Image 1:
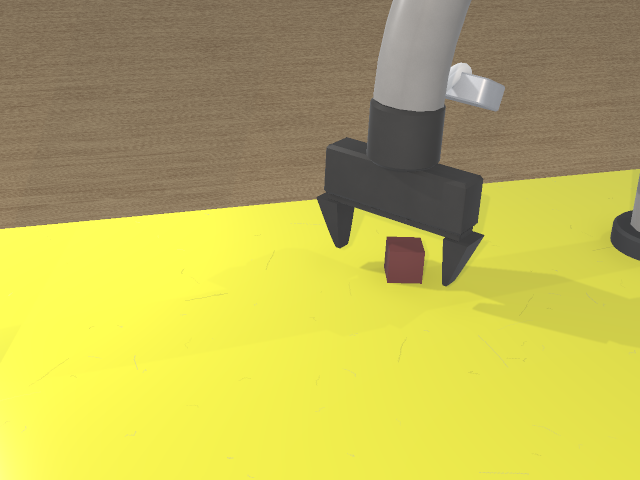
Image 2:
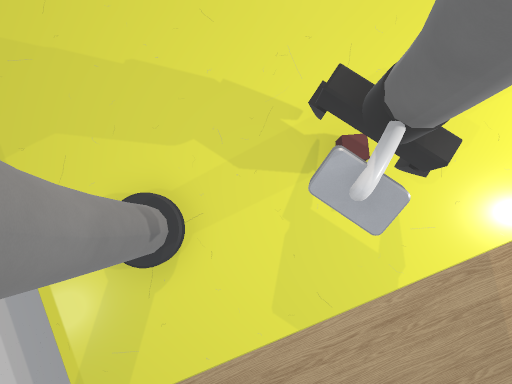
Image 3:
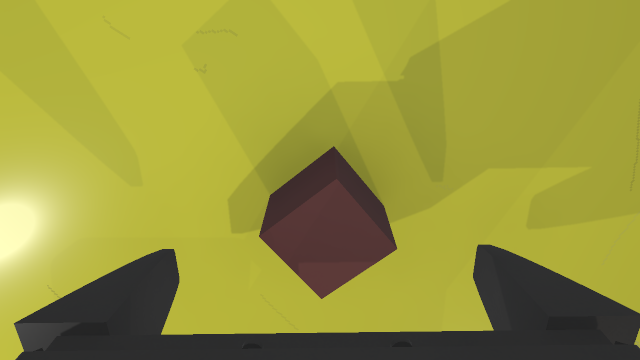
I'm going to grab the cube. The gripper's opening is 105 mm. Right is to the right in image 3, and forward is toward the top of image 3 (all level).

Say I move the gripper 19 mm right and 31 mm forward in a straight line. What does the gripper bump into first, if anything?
Nothing
